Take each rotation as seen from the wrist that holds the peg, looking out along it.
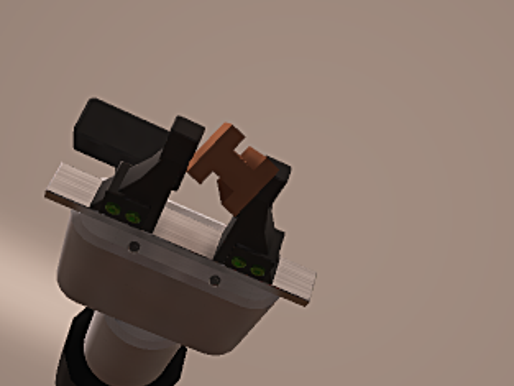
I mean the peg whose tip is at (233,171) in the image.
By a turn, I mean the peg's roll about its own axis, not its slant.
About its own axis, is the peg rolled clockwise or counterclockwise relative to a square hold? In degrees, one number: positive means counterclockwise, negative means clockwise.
19.4
